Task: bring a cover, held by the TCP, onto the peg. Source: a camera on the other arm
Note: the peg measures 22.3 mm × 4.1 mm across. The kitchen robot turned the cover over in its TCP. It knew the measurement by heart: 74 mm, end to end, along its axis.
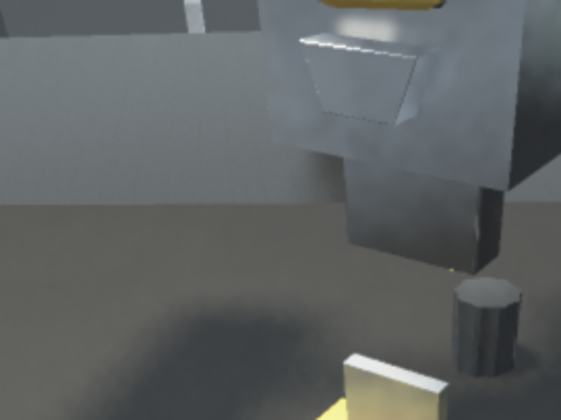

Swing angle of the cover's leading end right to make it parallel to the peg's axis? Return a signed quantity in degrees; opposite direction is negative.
0.0
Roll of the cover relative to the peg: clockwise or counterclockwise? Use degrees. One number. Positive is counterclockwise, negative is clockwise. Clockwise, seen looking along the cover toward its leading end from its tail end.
-0.7
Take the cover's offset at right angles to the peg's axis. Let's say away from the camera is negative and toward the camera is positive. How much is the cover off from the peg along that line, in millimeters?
-15 mm
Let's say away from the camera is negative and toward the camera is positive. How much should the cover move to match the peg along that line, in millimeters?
+15 mm
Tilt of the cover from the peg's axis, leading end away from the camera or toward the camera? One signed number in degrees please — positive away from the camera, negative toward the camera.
0.0
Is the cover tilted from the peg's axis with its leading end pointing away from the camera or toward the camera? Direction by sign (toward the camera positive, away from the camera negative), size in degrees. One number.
0.0
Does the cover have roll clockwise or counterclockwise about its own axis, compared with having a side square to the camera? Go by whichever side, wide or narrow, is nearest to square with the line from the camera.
clockwise
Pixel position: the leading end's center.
[422, 249]
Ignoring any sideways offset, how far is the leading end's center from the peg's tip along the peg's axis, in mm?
20 mm
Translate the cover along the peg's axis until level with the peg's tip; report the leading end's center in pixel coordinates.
[420, 335]
